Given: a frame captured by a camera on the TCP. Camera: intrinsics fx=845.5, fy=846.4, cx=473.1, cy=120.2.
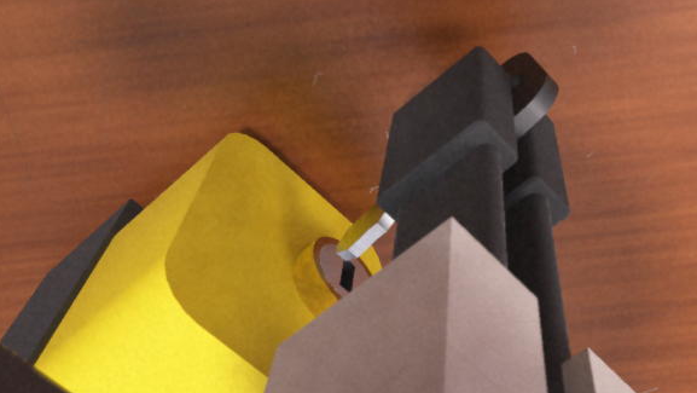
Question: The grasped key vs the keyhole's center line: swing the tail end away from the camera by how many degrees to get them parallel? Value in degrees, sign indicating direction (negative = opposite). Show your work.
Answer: If it were straight, the grasped key would be seen about 63° from end-on
It's seen about 72° from end-on
Its tail end leans 72 - 63 = 9° farther from the camera, so its leading end points closer to the camera
Answer: -9

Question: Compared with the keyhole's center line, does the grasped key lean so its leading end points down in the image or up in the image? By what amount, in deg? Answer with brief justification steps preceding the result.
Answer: Leading end at (341, 253)
50 mm back along its center line: (532, 77)
If it were straight, that would be at (541, 93)
The difference has a component of 18.7 px up in the image
At about 5.49 px/mm, that's 18.7 / 5.49 = 3.4 mm
Its tail end leans asin(3.4 / 50) = 4° that way, so its leading end points down in the image
Answer: 4 degrees down

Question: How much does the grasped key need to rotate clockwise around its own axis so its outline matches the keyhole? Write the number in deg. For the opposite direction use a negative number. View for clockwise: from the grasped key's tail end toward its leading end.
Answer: -1

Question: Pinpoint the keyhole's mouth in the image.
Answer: (347, 275)

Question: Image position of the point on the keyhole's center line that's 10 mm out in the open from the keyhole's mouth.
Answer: (384, 245)

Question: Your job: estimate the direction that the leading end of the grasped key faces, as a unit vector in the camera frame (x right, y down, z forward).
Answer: [-0.73, 0.67, 0.10]

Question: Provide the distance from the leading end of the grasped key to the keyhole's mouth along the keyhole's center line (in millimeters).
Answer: 2.6

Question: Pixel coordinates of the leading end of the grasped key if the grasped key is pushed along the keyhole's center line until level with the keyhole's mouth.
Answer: (331, 261)

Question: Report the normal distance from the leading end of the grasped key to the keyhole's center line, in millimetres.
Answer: 4.4

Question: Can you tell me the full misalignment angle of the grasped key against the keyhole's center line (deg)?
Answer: 9
